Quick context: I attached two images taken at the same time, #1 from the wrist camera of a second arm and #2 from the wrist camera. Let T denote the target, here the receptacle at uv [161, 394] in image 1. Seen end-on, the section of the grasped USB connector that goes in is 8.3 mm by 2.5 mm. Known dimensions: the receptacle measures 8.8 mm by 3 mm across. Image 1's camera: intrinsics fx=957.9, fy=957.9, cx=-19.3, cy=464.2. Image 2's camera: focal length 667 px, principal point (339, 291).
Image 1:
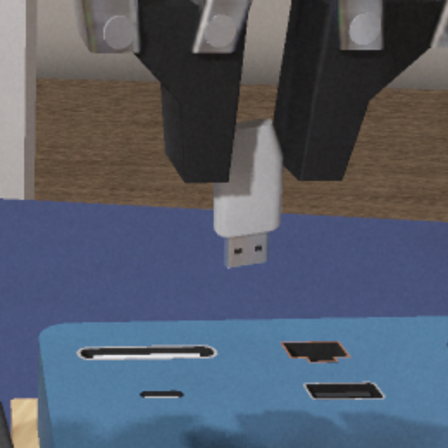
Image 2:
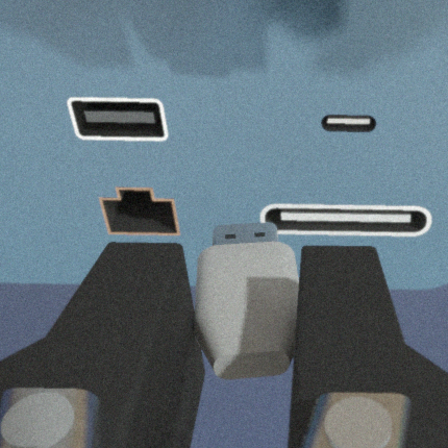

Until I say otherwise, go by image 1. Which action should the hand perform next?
Swing the grasped USB connector's rear end 6° right and 8° away from the camera, pivoting on its leading end. Move the grasped USB connector 12.9 mm left and 4.6 mm towards the camera. Then guide it straight in.
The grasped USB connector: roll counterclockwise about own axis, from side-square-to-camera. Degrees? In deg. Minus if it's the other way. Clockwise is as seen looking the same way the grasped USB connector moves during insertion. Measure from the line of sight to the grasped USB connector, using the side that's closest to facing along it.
14
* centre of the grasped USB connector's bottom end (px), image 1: (246, 262)
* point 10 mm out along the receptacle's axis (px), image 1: (166, 349)
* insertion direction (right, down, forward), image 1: [0.01, 0.84, 0.54]
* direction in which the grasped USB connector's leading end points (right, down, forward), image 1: [0.15, 0.76, 0.63]
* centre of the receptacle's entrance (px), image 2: (348, 123)
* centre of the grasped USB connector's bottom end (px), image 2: (245, 230)
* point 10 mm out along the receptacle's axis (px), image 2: (349, 156)
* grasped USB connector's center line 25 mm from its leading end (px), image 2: (251, 357)
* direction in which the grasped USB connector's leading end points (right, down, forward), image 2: [-0.14, -0.58, 0.80]
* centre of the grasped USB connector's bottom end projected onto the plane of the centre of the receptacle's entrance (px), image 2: (263, 129)
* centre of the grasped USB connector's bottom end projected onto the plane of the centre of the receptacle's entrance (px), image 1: (228, 390)
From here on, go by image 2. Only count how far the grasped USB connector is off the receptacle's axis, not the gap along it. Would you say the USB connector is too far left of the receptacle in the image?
Yes
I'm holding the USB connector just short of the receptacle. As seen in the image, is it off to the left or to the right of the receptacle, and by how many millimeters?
To the left, 13.4 mm
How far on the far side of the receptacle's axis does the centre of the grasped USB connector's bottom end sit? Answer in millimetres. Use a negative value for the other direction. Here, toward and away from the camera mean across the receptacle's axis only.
2.5
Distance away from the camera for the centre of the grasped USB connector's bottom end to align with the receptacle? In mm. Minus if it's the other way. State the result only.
-2.5
